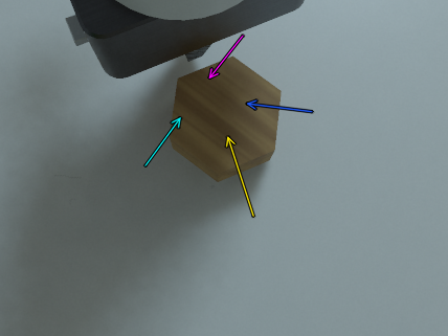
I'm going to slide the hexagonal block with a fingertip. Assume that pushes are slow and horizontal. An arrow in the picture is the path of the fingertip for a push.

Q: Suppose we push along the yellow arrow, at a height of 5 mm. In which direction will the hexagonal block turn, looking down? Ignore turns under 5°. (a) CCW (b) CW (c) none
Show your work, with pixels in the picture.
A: The push goes from [253, 216] to [228, 137].
In the picture, it goes mostly up.
The center of mass is at [225, 120]. Projected to the push's height, it's at [224, 125].
The push's line passes through the center of mass.
Pushing up, through the center of mass, slides it with almost no turn.
Answer: c
